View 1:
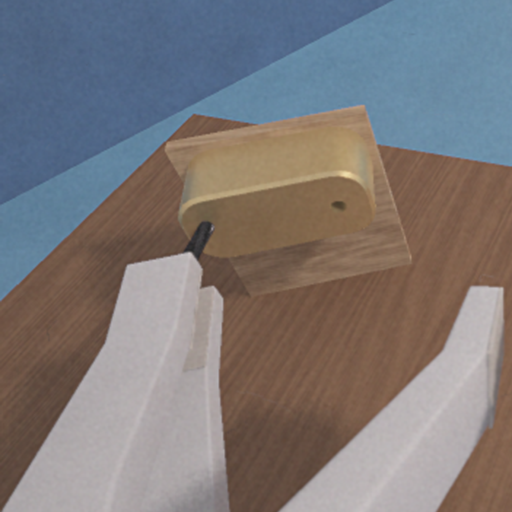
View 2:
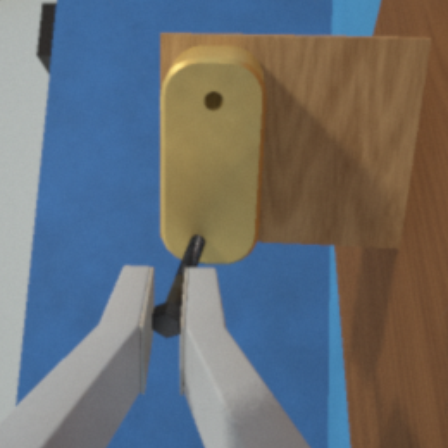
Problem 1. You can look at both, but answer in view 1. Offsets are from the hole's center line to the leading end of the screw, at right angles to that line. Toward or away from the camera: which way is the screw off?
Away from the camera
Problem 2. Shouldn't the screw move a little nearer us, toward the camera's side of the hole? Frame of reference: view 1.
Yes
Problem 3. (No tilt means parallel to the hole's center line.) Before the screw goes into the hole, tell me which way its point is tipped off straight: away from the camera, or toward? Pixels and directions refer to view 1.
Away
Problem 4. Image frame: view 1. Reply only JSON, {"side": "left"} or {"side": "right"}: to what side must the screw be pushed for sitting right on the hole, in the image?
{"side": "right"}
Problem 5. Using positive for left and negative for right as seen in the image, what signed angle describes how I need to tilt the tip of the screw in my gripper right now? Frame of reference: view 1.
12°
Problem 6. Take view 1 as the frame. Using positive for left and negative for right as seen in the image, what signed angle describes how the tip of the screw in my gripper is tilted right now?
-12°
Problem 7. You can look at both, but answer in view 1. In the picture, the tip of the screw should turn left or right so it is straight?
left
